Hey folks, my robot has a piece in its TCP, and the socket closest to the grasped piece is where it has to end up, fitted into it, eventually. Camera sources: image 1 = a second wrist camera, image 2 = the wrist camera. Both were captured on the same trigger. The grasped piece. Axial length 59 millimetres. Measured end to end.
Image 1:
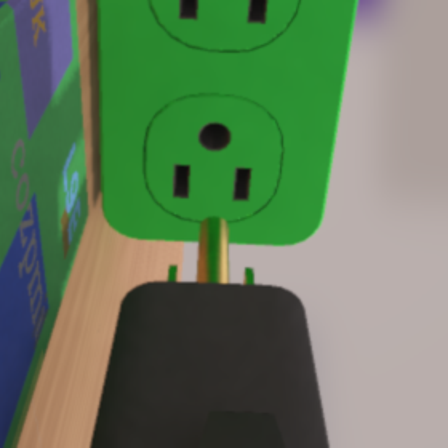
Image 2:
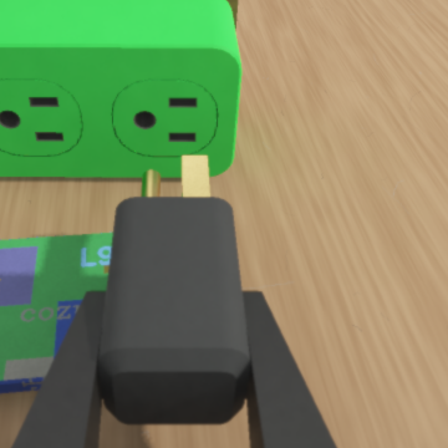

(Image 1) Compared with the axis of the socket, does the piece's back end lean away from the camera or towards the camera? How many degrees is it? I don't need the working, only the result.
0°

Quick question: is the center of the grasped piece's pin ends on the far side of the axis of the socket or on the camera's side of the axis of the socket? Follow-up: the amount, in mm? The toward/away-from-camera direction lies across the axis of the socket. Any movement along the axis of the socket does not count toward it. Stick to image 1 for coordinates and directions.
Far side, 2.7 mm

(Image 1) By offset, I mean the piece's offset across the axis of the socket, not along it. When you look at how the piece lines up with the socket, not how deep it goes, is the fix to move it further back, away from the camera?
No
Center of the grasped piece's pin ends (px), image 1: [212, 255]
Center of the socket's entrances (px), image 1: [213, 161]
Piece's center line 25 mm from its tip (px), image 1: [209, 395]
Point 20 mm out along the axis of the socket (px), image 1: [211, 225]
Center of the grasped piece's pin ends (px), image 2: [174, 175]
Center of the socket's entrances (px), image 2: [164, 120]
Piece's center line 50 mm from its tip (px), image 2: [174, 354]
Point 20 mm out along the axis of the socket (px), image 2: [164, 165]
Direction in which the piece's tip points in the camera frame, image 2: [0.00, -0.60, 0.80]
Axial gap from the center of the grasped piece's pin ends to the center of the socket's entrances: 24.3 mm
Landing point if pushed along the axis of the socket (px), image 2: [174, 119]
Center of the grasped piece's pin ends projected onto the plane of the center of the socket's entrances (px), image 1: [213, 173]
